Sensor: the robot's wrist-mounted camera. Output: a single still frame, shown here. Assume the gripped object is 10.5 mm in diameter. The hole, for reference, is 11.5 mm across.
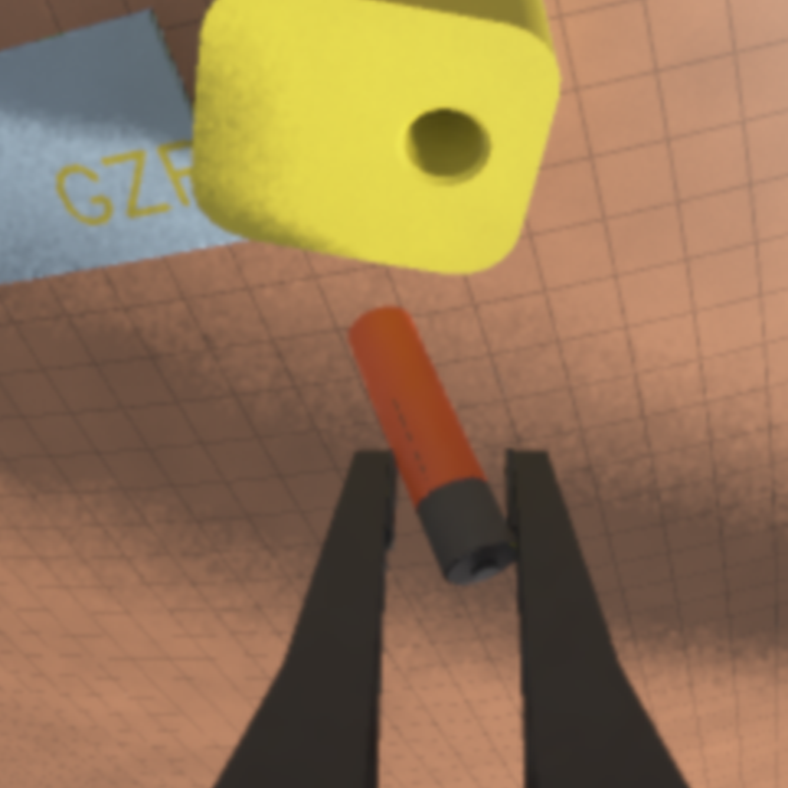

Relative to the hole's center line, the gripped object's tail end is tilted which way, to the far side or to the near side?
far side
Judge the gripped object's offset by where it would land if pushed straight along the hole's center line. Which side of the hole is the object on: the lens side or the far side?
the far side
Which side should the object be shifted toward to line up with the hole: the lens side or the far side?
the lens side
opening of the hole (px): [443, 146]
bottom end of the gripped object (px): [379, 327]
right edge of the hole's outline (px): [484, 149]
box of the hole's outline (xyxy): [403, 111, 484, 180]
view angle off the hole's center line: 31.2°
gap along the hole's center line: 4 mm
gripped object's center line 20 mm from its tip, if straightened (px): [371, 421]
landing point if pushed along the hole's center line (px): [380, 312]
